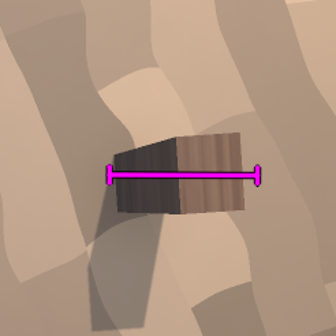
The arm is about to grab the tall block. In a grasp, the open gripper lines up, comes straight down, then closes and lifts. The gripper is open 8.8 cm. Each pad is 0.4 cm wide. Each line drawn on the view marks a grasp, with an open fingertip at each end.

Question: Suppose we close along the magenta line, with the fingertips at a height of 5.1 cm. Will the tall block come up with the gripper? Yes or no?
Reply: Yes
